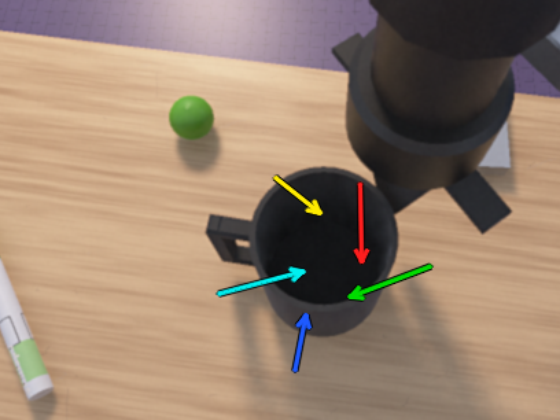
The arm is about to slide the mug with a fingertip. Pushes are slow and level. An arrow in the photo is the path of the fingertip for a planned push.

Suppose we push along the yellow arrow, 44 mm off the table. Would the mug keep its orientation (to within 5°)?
No
